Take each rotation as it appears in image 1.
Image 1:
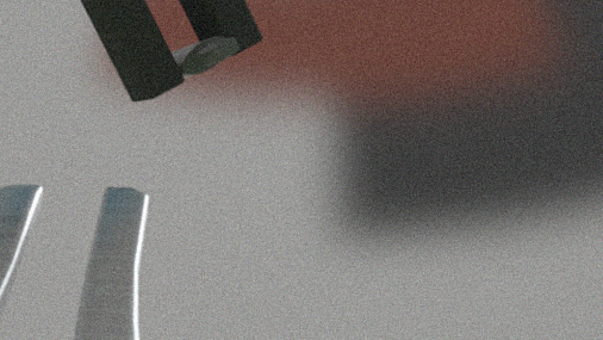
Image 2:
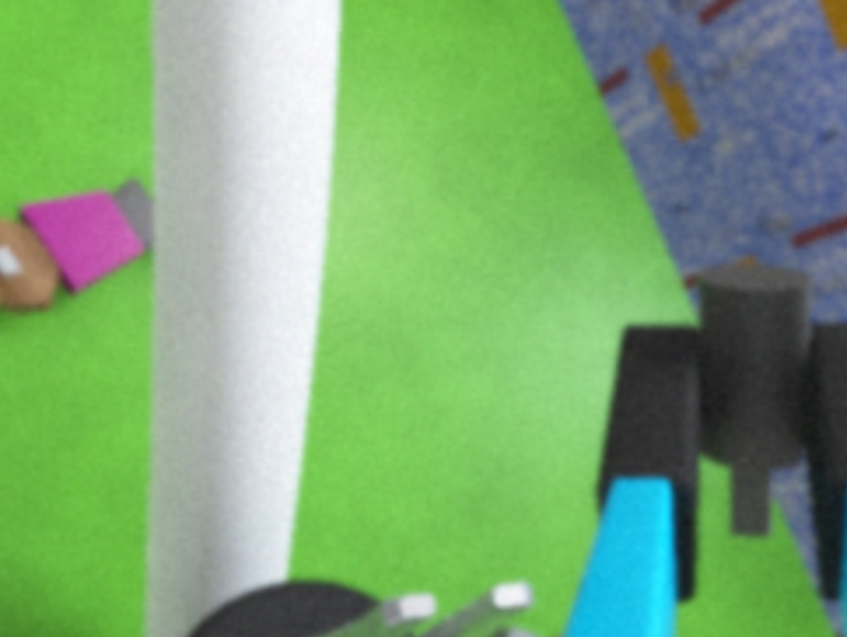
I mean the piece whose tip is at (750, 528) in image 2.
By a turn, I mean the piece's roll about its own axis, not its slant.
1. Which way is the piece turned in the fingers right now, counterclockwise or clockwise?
Counterclockwise
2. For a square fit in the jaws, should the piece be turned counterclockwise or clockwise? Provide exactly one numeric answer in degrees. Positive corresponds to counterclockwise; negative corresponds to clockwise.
-7
